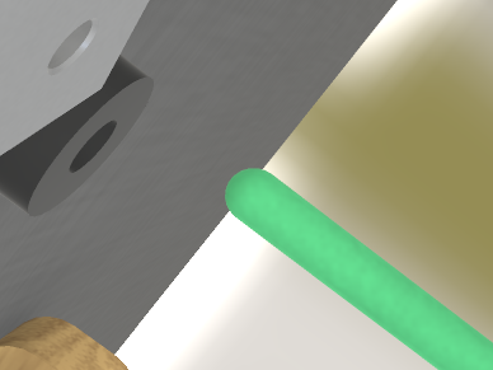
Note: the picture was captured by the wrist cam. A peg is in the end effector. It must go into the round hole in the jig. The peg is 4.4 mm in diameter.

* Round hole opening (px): [73, 46]
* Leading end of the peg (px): [231, 178]
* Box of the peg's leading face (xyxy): [223, 168, 240, 189]
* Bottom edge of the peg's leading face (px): [223, 188]
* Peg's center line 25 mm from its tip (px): [483, 369]
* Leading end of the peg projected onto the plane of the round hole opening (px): [64, 51]
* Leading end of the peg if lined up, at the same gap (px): [238, 173]
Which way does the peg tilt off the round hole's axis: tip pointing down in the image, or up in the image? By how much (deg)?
Down, 0.2 degrees
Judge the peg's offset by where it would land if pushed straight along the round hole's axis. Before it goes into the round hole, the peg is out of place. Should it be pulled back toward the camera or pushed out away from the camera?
Pushed out
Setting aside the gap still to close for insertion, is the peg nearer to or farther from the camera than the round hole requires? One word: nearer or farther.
nearer
